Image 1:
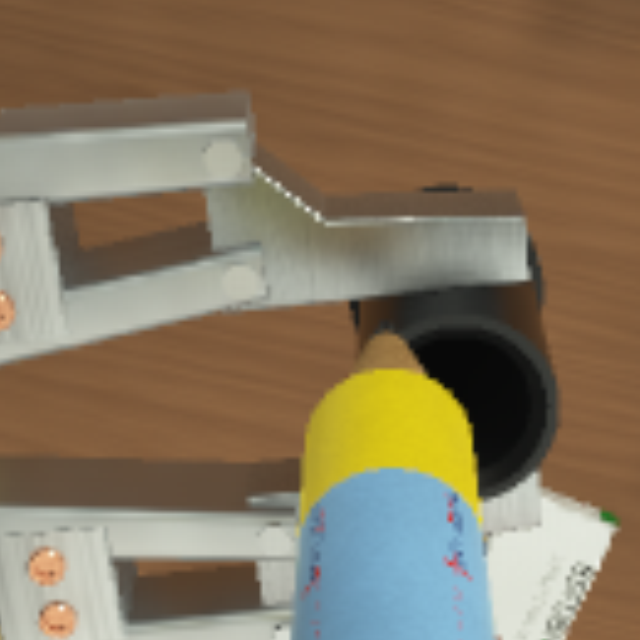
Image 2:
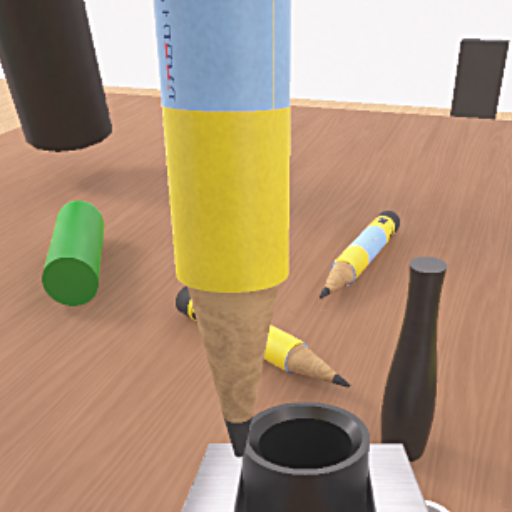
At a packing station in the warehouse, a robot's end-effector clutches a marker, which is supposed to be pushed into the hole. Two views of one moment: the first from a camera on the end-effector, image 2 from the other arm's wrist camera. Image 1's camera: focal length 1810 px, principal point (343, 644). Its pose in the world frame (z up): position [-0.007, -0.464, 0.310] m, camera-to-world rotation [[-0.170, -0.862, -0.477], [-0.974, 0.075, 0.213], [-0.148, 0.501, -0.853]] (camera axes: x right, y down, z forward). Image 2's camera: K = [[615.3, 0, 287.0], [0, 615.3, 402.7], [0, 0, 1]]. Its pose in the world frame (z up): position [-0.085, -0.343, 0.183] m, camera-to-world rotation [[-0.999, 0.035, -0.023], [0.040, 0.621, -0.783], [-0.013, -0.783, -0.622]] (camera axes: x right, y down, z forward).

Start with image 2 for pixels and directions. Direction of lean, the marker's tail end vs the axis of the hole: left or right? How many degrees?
1.4° right
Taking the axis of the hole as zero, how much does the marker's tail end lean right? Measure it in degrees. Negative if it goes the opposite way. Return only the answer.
+1.4
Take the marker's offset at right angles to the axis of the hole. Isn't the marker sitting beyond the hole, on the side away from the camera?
No
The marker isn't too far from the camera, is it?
No, it isn't.
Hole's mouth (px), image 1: (457, 412)
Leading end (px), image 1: (385, 327)
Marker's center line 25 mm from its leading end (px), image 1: (387, 410)
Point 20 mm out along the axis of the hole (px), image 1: (464, 479)
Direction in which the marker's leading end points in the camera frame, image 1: [0.01, -0.51, 0.86]
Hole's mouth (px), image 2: (305, 435)
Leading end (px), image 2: (239, 454)
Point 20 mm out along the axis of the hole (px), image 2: (305, 341)
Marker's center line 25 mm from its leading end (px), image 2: (234, 328)
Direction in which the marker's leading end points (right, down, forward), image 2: [-0.01, 0.86, 0.51]
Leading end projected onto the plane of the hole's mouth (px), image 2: (239, 458)
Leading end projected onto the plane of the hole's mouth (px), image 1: (385, 325)
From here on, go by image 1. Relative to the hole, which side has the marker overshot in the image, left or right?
Left
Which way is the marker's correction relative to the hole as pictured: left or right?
Right
